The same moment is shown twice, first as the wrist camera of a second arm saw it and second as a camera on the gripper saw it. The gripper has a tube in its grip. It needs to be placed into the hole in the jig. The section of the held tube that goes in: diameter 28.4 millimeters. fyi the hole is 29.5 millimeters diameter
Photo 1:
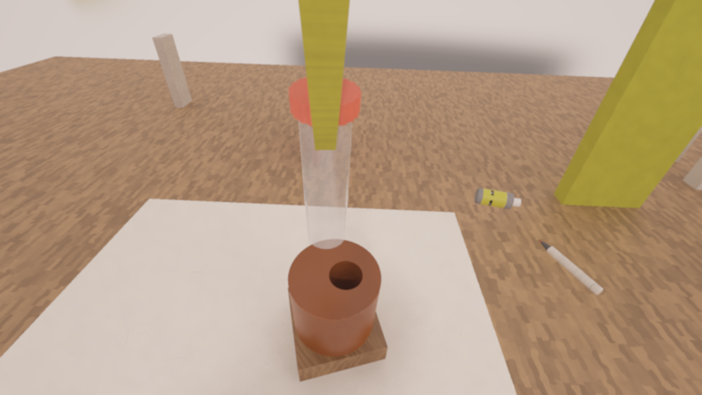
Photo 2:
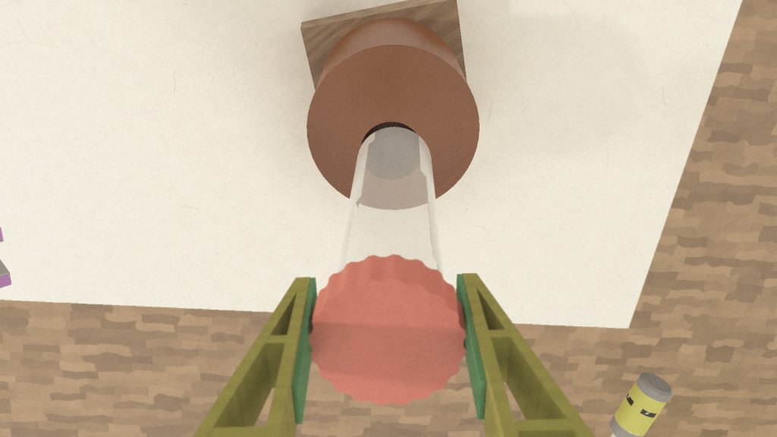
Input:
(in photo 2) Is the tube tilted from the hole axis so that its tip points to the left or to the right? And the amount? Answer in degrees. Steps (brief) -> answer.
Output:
Tip at (394, 161)
50 mm back along its center line: (392, 220)
If it were straight, that would be at (396, 220)
The difference has a component of 4.5 px to the left
At about 3.2 px/mm, that's 4.5 / 3.2 = 1.4 mm
Its rear end leans asin(1.4 / 50) = 2° that way, so its tip points to the right
=> 2° right
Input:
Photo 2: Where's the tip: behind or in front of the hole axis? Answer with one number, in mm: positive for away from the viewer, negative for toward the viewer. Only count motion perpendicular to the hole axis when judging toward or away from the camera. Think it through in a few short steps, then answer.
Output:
Photo 2: tip at (394, 161), hole at (391, 151)
Photo 1: tip at (326, 234), hole at (345, 274)
Let g be the gap along the axis, d the offset away from photo 2's camera, and s the offset to the right in photo 2
s ≈ 1.2 mm
In photo 2 it looks 3.8 mm out along the axis: 0.35 g + 0.94 d - 0.01 s = 3.8
In photo 1 it looks 28.6 mm out along the axis: 0.55 g + 0.12 d + 0.82 s = 28.6
Solving: g = 53.7 mm, d = -15.9 mm
=> -15.9
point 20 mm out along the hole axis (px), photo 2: (391, 167)
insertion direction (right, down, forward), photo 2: [0.00, -0.45, 0.89]
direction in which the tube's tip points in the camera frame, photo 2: [0.03, -0.45, 0.89]
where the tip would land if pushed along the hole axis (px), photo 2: (392, 118)
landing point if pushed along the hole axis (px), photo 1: (327, 275)
